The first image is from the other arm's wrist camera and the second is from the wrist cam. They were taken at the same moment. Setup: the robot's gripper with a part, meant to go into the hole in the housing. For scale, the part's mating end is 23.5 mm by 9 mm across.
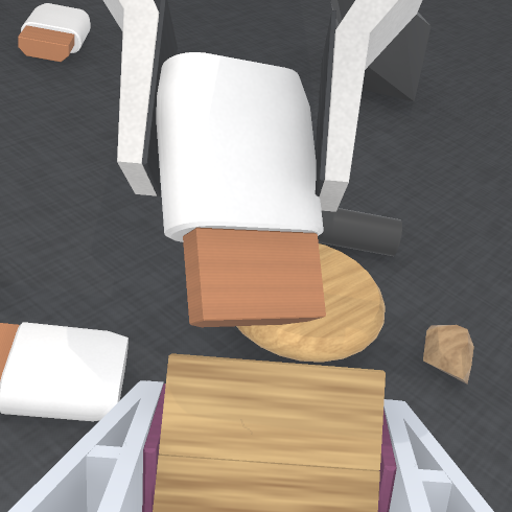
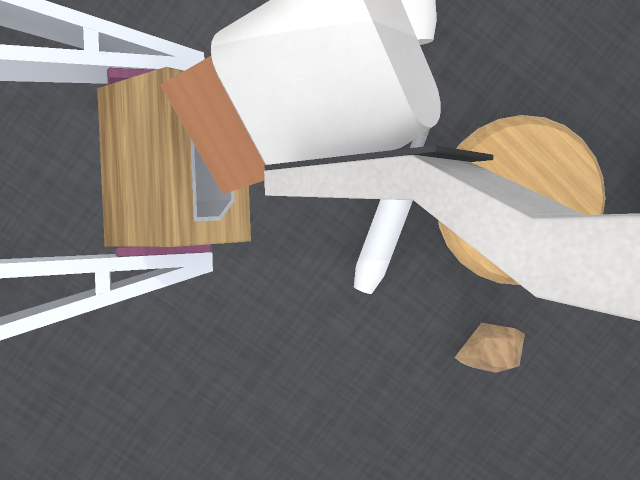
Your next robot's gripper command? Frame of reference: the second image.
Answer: Swing the part's back end 9.7° toward the bottom of the picture and 2.6° toward the viewer, pivoting on its tip. Roll it 28.4° clockwise, as seen from its back end. Shift the part 5.6 mm toward the bottom of the picture and 6.2 mm away from the viewer. Then guide it straight in.
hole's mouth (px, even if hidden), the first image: (276, 364)
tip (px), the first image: (255, 322)
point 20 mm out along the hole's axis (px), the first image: (284, 255)
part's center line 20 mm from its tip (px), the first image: (244, 209)
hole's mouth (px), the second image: (212, 160)
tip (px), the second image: (205, 132)
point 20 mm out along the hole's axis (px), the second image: (281, 150)
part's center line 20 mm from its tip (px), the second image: (279, 99)
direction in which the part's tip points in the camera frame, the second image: [-0.76, 0.18, 0.62]
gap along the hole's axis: 6.6 mm
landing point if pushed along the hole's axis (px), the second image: (184, 136)
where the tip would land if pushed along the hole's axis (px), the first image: (251, 360)
